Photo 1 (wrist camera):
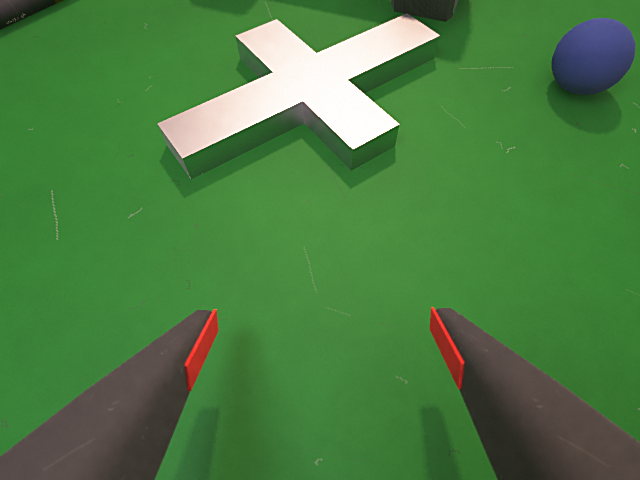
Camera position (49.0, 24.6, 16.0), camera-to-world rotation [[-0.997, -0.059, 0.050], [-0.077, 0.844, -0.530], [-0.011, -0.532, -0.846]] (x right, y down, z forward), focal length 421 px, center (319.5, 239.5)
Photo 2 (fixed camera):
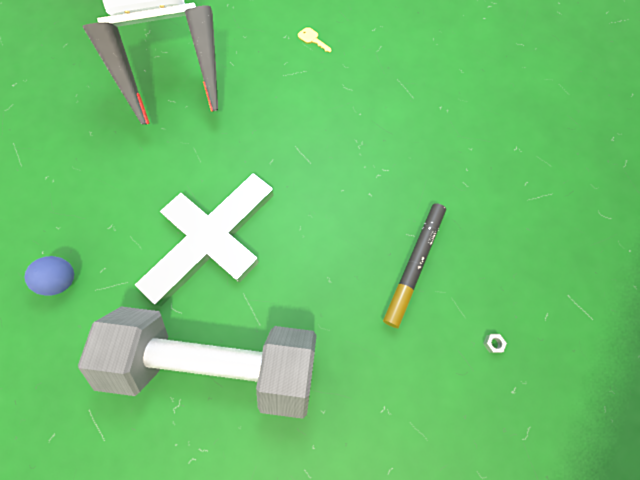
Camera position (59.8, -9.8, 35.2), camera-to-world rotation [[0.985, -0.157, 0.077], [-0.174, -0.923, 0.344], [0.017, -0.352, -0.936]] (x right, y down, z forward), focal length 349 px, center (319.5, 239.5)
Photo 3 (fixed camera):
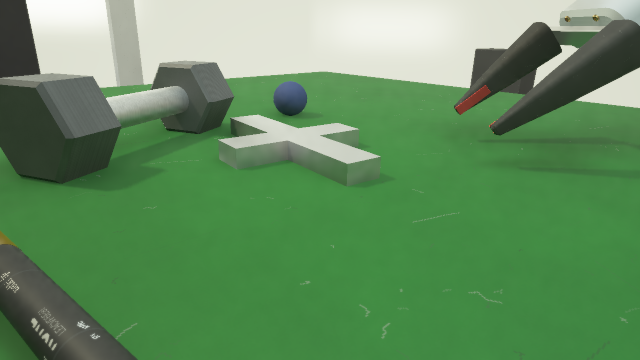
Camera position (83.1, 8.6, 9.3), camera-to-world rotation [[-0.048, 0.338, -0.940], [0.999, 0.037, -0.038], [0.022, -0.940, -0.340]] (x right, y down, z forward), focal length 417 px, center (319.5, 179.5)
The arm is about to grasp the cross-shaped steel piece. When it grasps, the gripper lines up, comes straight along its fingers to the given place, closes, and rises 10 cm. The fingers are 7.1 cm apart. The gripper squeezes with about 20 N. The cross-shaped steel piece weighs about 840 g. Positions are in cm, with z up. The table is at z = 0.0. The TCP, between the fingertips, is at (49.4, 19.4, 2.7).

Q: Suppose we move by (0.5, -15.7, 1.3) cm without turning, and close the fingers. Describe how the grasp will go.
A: The fingers miss it, and close on air.

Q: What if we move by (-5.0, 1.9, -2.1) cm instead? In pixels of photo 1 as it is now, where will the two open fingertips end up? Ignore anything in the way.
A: (360, 402) and (565, 401)

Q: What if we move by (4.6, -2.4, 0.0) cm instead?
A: (108, 249) and (299, 247)

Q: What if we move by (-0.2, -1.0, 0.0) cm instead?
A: (229, 292) and (434, 290)

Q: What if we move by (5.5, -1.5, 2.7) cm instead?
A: (31, 229) and (263, 226)

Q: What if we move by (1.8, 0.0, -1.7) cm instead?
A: (179, 333) and (370, 331)
